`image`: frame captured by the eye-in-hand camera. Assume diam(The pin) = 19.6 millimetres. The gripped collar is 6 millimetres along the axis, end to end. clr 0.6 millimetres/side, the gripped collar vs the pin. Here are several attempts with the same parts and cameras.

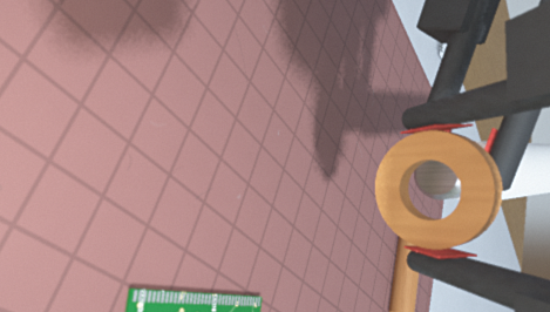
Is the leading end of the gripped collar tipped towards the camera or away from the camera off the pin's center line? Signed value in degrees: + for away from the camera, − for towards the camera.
0.0
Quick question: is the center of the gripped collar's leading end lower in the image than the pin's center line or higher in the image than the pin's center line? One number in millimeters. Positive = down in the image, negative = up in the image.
5.5
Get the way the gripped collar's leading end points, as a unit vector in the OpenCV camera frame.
[0.81, -0.04, 0.58]

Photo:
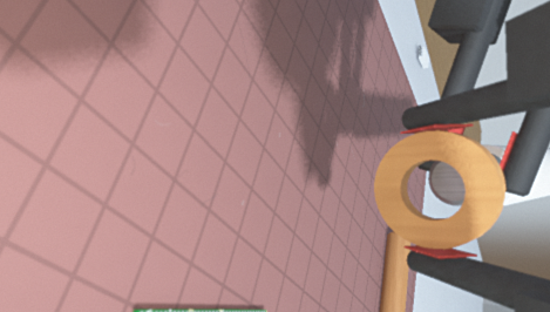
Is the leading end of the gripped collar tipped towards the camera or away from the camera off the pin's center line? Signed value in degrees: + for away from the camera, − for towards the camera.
2.4
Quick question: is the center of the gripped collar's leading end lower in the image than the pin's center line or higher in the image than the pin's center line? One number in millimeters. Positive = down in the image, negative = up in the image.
2.9
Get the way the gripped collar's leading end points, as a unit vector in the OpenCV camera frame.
[0.73, -0.06, 0.68]

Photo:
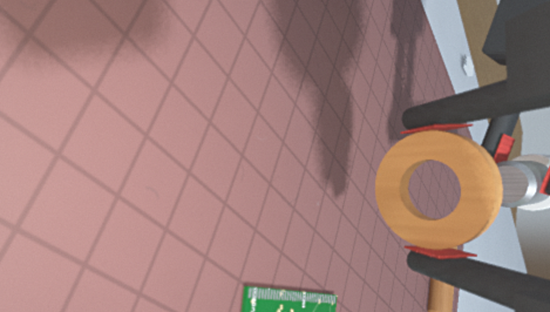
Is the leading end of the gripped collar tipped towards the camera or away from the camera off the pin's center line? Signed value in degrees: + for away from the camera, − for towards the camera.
-0.6
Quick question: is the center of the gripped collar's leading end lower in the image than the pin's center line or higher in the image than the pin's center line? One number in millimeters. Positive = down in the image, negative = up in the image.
-0.4
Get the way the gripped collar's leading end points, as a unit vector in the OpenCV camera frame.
[0.81, -0.04, 0.59]

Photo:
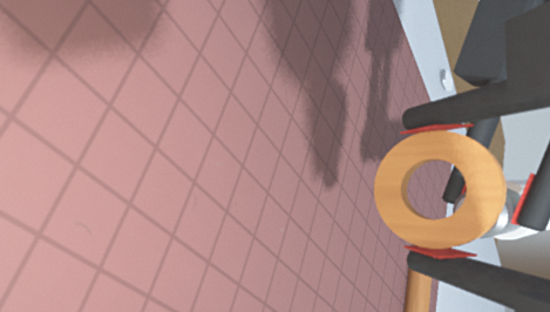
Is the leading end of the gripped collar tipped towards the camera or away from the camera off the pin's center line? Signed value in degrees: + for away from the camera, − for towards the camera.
7.5
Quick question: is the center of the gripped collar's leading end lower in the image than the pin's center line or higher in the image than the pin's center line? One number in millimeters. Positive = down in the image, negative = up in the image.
-10.3
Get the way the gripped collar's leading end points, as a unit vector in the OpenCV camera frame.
[0.70, 0.06, 0.71]

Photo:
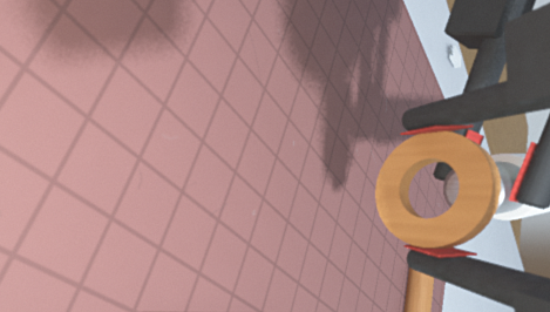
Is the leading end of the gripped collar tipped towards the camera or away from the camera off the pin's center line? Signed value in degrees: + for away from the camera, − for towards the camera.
-1.4
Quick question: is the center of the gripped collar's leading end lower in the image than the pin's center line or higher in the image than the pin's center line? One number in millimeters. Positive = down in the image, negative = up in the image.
-1.0
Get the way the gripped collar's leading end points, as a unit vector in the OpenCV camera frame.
[0.83, 0.18, 0.54]

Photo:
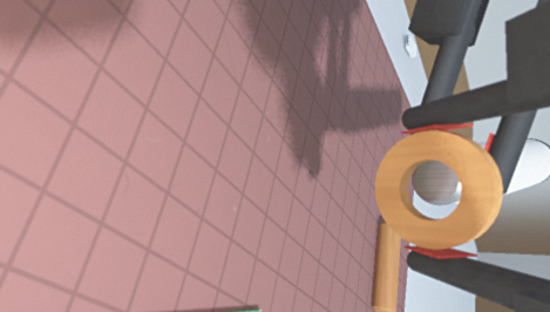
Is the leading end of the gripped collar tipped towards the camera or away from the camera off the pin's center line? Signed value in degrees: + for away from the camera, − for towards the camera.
-4.1
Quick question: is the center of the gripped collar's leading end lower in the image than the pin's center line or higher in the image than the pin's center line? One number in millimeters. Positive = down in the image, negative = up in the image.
3.3
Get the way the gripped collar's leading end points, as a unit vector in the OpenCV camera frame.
[0.81, -0.04, 0.59]

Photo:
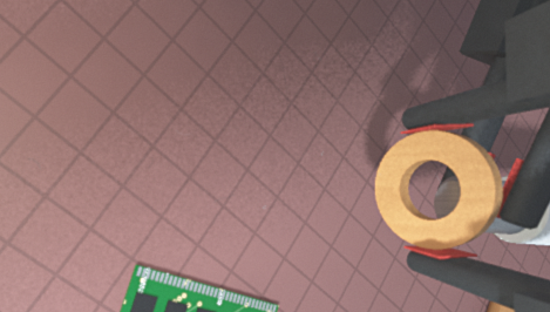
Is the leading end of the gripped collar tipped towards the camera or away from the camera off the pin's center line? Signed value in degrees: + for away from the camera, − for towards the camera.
21.0
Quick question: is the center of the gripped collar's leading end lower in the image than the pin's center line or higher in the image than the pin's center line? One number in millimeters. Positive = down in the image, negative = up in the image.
-4.2
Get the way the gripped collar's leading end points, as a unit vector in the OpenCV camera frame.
[0.81, -0.04, 0.59]

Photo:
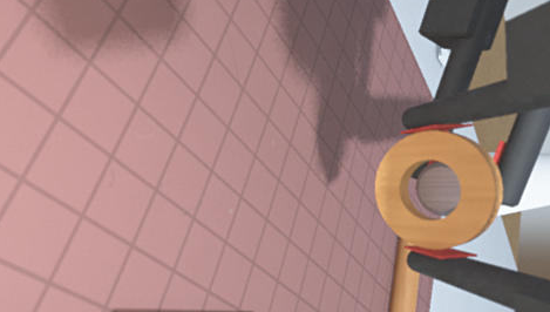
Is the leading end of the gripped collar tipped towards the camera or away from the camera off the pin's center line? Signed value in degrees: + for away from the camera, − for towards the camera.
0.0
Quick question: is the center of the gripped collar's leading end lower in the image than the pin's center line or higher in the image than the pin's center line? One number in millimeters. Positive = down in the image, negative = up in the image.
0.0
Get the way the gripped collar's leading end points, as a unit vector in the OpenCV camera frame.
[0.81, -0.04, 0.59]
